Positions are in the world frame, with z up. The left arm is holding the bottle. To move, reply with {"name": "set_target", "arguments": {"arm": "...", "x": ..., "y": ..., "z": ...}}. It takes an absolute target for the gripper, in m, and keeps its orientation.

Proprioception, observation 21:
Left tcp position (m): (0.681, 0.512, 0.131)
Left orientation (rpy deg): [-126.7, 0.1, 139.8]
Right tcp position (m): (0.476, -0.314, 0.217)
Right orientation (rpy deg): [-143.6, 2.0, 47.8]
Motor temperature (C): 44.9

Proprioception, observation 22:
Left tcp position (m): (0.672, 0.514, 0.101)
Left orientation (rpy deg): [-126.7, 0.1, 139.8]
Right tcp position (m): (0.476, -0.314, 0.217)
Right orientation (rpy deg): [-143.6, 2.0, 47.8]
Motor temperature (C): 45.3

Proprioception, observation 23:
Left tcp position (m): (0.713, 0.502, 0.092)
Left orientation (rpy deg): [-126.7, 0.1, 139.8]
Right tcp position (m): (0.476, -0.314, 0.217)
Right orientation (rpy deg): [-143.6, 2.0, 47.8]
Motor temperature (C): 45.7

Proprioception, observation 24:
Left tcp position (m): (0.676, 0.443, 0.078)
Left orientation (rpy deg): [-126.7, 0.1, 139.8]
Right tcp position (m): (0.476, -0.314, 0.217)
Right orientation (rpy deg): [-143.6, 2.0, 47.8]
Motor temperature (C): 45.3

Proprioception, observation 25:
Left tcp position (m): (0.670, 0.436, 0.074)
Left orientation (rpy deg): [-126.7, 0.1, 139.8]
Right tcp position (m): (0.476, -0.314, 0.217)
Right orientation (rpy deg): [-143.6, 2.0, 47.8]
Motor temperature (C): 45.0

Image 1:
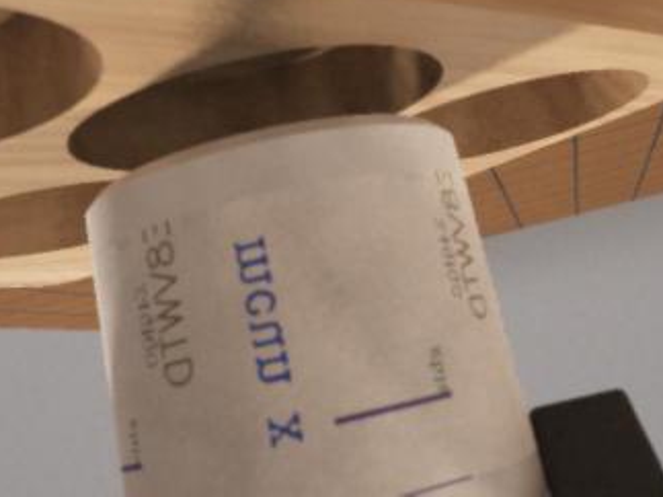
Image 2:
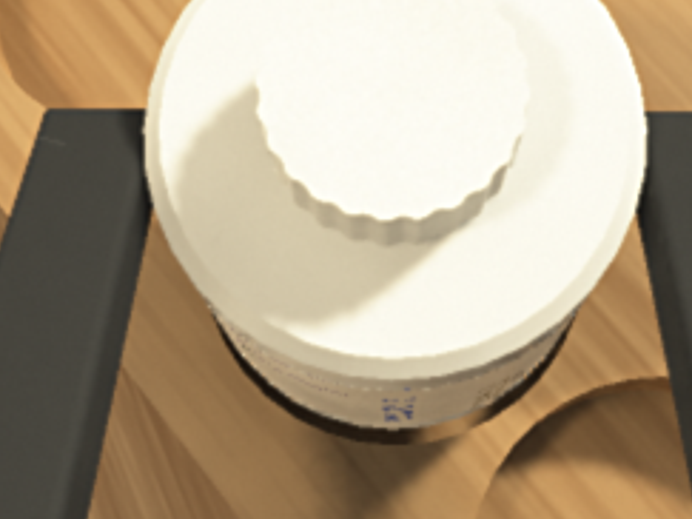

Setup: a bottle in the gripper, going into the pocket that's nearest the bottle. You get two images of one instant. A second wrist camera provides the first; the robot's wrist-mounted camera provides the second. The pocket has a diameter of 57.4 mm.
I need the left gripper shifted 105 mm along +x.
{"name": "set_target", "arguments": {"arm": "left", "x": 0.775, "y": 0.436, "z": 0.074}}
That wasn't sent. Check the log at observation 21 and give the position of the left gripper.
(0.681, 0.512, 0.131)
